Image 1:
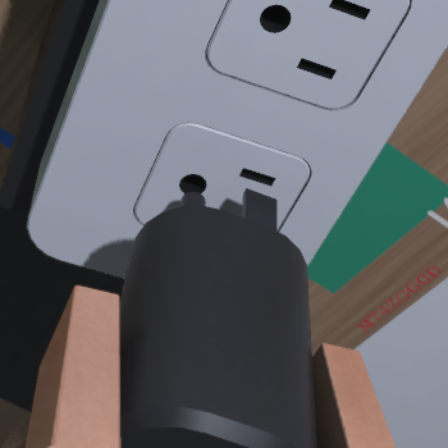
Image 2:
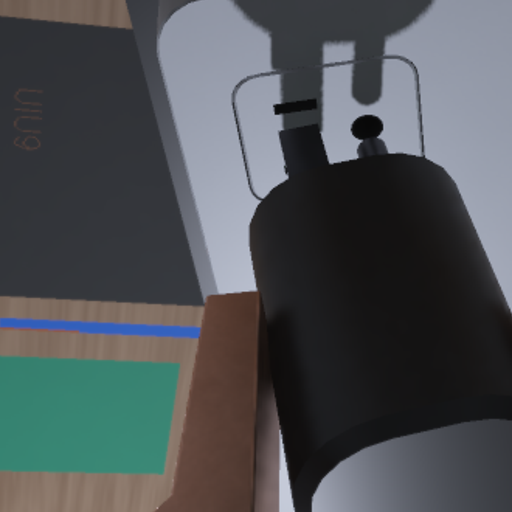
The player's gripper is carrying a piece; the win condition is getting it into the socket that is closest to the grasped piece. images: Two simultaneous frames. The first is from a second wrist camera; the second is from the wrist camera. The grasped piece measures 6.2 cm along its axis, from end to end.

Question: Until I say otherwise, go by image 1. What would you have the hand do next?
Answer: Tilt the piece's back end 5 degrees right, pivoting on its tip. Then slide it straight in.
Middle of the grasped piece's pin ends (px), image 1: [221, 210]
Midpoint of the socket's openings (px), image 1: [220, 193]
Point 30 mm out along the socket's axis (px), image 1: [227, 301]
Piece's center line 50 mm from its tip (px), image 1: [206, 419]
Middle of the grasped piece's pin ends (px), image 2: [334, 154]
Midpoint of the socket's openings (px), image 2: [331, 133]
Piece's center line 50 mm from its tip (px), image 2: [409, 407]
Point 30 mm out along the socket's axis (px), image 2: [351, 264]
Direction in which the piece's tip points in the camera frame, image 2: [-0.19, -0.55, 0.81]
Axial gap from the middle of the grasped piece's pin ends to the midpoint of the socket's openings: 5.5 mm
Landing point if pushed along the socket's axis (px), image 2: [331, 133]
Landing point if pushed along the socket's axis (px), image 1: [220, 193]
